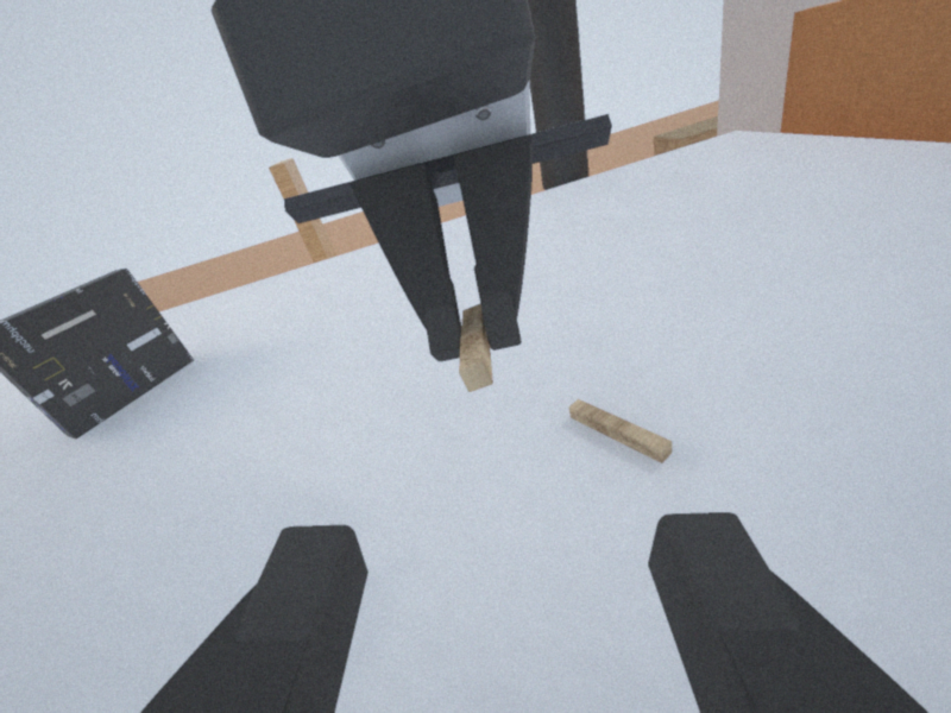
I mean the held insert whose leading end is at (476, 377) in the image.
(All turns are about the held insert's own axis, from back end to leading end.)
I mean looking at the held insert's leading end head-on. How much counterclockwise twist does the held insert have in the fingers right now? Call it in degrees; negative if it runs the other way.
9

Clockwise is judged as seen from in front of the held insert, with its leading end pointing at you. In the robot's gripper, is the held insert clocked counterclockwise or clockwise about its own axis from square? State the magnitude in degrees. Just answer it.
Counterclockwise, 9°

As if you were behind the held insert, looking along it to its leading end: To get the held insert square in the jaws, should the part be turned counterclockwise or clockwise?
Counterclockwise
